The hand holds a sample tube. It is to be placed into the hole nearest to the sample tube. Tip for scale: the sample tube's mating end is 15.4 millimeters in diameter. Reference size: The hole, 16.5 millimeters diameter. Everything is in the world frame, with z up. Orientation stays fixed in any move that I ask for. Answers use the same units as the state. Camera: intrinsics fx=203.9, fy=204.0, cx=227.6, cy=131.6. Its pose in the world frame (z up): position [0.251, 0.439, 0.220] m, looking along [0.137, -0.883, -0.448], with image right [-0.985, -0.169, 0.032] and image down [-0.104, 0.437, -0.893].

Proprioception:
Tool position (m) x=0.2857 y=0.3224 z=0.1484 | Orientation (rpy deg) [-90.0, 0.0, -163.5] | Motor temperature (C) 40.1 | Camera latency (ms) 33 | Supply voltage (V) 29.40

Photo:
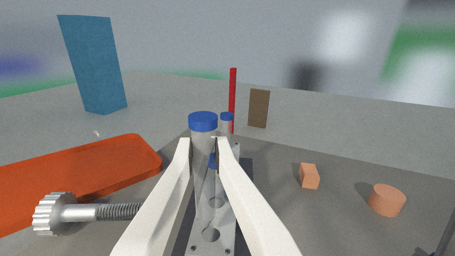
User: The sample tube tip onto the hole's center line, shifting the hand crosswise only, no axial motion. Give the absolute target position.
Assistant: x=0.2822 y=0.3198 z=0.1484
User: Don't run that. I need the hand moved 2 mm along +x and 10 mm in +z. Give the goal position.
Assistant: x=0.2877 y=0.3224 z=0.1584
